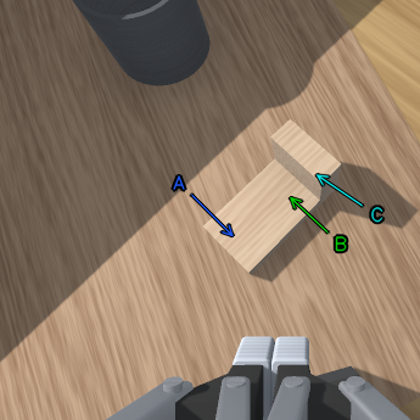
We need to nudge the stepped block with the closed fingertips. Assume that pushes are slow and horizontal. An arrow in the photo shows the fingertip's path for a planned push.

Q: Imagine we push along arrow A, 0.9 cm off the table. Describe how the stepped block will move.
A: It slides, and turns counterclockwise by about 30° (seen from above).
